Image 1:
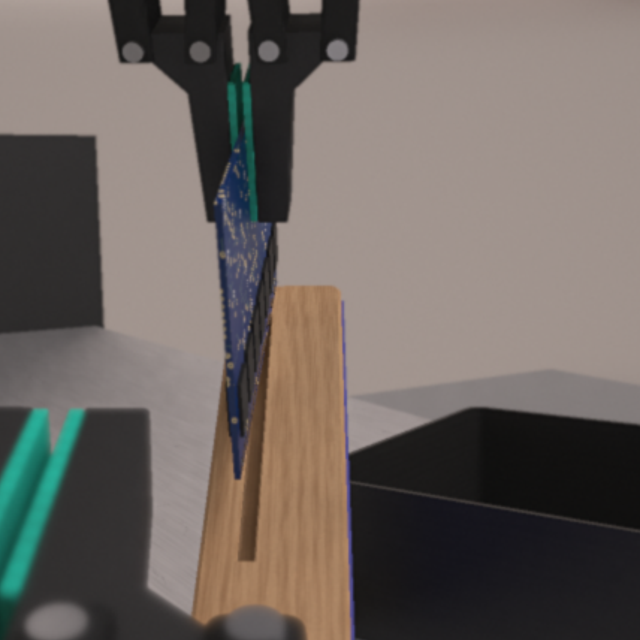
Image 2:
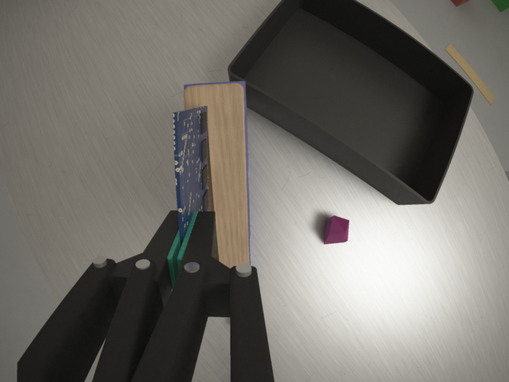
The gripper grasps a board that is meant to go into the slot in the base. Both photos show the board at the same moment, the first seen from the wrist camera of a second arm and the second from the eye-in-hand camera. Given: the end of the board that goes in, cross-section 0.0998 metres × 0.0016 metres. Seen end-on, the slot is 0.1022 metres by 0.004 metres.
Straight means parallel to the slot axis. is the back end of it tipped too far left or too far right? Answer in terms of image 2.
left
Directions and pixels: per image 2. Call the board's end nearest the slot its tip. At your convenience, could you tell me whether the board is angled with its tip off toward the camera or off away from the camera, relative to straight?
Away
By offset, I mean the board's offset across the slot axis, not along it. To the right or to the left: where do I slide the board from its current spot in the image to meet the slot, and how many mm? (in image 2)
To the right, 2.4 mm
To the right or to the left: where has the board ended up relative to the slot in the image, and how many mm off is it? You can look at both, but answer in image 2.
To the left, 2.4 mm
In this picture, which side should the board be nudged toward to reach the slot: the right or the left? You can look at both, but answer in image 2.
It should be nudged toward the right.
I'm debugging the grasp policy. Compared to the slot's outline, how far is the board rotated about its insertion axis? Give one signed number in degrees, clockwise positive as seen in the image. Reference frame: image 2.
3°
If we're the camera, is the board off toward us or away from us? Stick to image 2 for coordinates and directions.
toward us
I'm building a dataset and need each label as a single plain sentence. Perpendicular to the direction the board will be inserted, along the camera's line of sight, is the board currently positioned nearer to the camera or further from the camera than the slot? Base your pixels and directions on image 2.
It is positioned nearer to the camera.
